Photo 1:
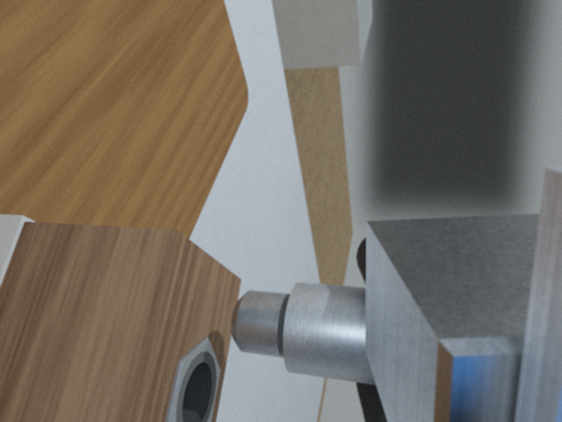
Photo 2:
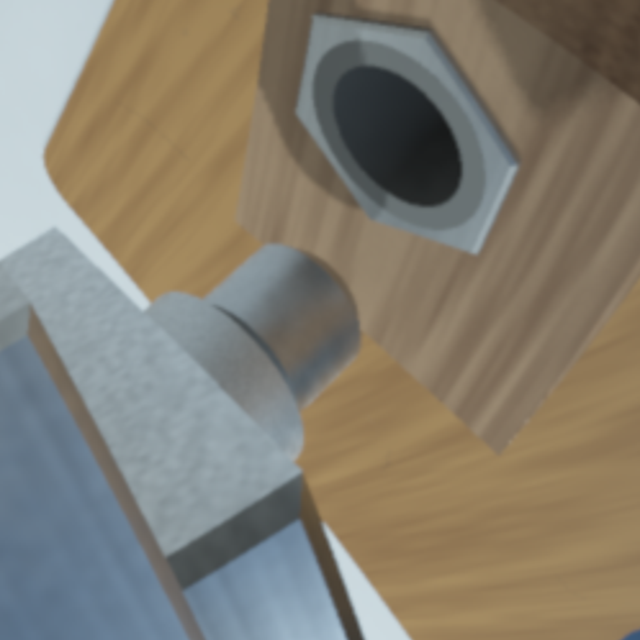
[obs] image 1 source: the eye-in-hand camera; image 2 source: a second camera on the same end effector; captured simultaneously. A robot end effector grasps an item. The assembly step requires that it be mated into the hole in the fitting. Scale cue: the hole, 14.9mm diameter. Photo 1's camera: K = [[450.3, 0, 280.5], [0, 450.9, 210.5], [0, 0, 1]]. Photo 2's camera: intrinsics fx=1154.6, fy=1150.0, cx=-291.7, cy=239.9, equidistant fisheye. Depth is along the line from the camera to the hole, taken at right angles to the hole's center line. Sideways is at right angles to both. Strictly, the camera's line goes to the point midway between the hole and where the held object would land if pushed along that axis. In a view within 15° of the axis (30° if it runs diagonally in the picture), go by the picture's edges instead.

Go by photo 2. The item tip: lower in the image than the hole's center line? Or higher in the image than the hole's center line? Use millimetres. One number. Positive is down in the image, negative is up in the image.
5.5

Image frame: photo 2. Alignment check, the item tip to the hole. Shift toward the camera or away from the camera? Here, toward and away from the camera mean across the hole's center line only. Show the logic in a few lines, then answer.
Photo 2: tip at [319, 291], hole at [396, 137]
Photo 1: tip at [239, 319], hole at [197, 395]
Let g be the gap along the axis, d the offset away from photo 2's camera, and s the offset downward in photo 2
s ≈ 5.5 mm
In photo 2 it looks 15.8 mm out along the axis: 0.79 g + 0.61 d - 0.02 s = 15.8
In photo 1 it looks -18.1 mm across the axis (down is positive): -0.97 d - 0.24 s = -18.1
Solving: g = 6.8 mm, d = 17.3 mm
=> Toward

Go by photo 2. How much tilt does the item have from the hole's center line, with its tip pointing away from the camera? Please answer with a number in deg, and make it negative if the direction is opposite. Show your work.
If it were straight, the item would be seen about 60° from end-on
It's seen about 60° from end-on
Its rear end leans 60 - 60 = 0°
=> 0
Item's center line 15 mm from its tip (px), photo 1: [299, 326]
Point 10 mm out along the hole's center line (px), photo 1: [238, 402]
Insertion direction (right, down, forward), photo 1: [-0.96, -0.04, 0.29]
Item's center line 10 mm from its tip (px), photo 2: [254, 353]
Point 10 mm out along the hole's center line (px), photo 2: [330, 200]
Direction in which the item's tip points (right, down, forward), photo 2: [0.81, -0.57, 0.13]
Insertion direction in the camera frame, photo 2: [0.81, -0.57, 0.13]
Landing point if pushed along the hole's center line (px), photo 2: [361, 251]
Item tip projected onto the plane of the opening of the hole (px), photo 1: [213, 316]

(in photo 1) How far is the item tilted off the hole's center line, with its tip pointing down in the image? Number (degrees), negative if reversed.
0
